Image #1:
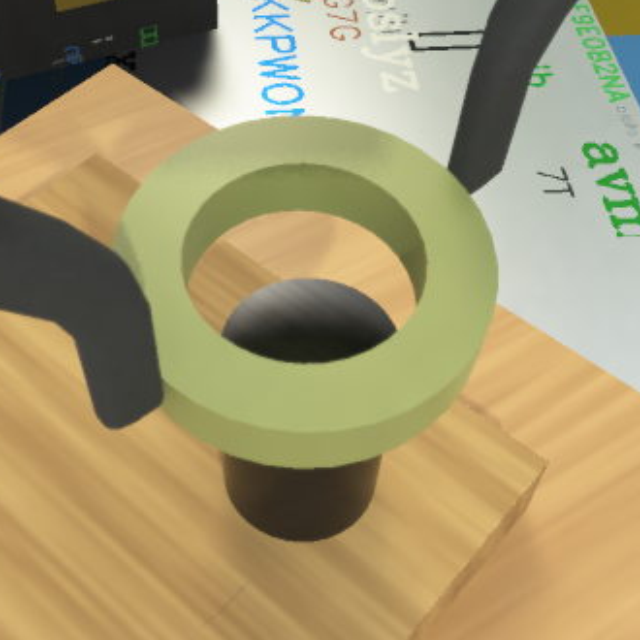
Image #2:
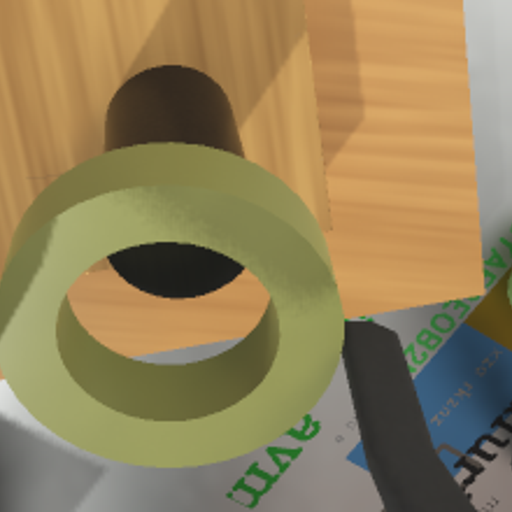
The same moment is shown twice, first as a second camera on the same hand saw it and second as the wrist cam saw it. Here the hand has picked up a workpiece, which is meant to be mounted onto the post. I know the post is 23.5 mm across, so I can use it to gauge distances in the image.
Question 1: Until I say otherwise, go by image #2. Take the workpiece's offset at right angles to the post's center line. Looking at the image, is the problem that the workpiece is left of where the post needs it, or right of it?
It's left of it.

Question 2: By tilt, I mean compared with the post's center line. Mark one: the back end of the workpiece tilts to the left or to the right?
left

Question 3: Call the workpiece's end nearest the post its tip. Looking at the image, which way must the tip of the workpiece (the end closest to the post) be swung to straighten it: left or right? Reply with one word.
left

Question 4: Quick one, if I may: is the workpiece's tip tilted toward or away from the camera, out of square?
Toward

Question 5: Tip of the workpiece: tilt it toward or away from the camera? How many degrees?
Away, 3.5°

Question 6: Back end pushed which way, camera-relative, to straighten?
Toward the camera.
